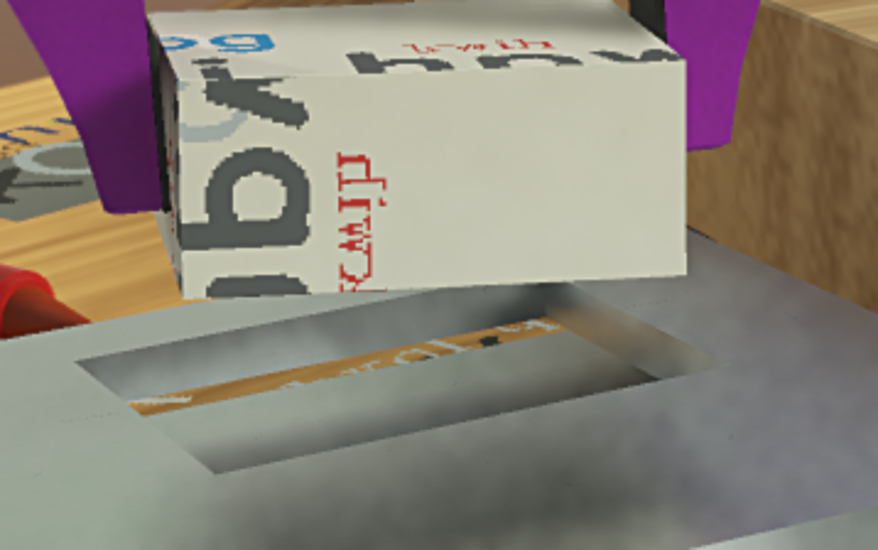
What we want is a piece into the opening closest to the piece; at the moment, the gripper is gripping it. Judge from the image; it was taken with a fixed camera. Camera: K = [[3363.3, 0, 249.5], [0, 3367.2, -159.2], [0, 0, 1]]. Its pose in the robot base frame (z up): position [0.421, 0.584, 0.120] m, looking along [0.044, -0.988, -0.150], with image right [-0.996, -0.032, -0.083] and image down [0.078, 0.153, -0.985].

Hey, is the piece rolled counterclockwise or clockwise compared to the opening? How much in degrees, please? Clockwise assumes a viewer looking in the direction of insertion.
15 deg clockwise

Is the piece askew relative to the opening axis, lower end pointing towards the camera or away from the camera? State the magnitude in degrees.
1 deg towards

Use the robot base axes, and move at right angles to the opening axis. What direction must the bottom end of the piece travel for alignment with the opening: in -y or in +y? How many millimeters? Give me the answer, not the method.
6.5 mm -y

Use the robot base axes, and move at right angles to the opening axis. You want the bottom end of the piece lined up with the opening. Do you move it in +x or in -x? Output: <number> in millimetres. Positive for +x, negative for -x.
2.5

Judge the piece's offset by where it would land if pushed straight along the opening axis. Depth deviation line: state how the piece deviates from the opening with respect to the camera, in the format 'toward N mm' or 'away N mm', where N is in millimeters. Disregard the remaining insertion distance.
toward 6.5 mm

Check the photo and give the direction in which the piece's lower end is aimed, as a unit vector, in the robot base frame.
[0.06, 0.02, -1.00]

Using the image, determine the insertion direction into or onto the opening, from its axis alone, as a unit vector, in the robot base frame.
[0.00, 0.00, -1.00]

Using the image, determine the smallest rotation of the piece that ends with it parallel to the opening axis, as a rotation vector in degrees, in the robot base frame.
[-1, 4, 0]

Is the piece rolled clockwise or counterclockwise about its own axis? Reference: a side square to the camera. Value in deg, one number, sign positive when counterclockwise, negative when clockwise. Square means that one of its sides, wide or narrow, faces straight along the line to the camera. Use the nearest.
9
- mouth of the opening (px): [392, 363]
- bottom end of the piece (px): [407, 242]
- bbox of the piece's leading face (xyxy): [152, 190, 686, 300]
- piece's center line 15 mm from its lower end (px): [405, 91]
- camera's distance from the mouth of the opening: 34.2 cm
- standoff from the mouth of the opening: 14.2 mm
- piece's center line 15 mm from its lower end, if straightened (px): [395, 92]
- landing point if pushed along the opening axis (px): [418, 381]
